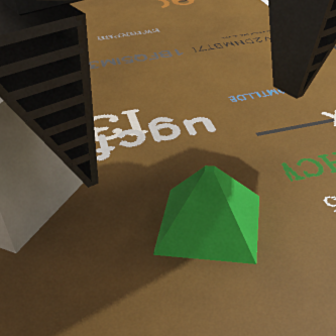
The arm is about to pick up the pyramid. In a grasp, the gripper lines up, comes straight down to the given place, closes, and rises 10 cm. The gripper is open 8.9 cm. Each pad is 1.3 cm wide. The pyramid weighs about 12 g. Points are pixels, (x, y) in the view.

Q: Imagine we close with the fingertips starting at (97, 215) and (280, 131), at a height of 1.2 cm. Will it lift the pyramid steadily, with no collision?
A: No
